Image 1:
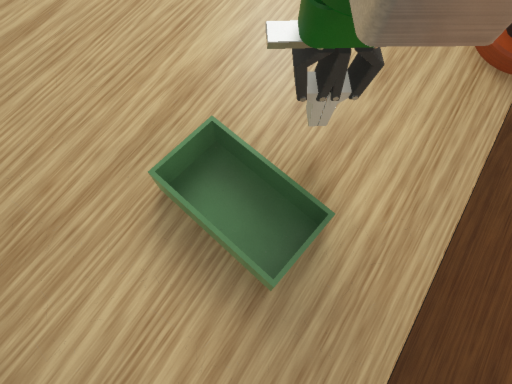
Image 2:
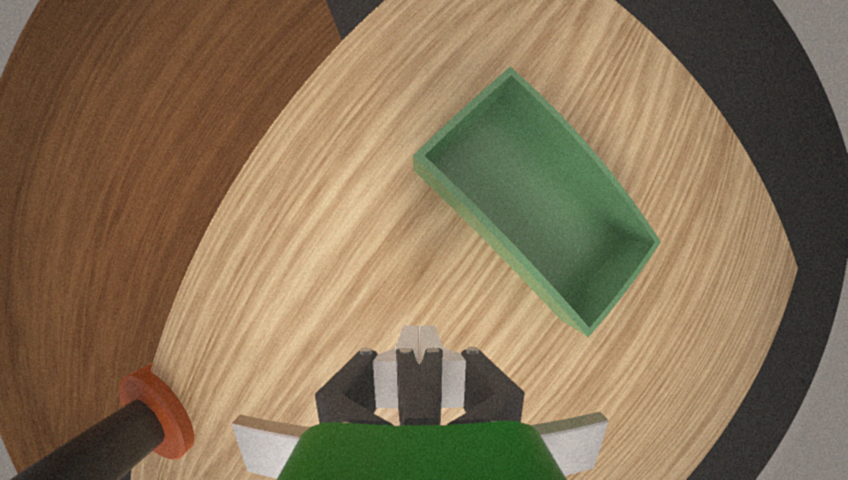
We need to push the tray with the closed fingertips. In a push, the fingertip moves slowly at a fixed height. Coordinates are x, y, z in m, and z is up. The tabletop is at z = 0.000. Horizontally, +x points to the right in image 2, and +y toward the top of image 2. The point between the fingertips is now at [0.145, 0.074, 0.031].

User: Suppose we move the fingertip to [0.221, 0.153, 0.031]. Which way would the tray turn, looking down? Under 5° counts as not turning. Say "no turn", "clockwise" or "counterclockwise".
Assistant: no turn

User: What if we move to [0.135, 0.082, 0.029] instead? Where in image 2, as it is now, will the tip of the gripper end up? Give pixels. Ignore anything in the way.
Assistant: [400, 328]

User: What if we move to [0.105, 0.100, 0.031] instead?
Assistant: [340, 294]

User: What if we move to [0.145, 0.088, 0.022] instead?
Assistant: [419, 312]

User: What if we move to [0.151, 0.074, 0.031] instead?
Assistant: [430, 344]

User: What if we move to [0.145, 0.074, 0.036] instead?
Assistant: [419, 347]

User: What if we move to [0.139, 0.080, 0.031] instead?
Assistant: [407, 333]

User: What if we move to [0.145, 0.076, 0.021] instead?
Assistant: [419, 333]
